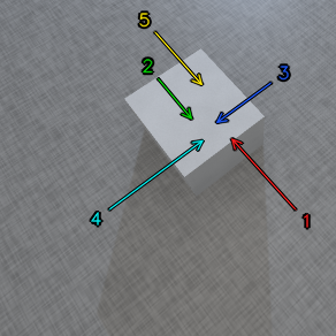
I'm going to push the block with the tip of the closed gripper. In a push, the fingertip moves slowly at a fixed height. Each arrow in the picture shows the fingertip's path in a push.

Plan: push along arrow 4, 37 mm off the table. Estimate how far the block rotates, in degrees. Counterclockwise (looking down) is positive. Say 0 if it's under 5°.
20
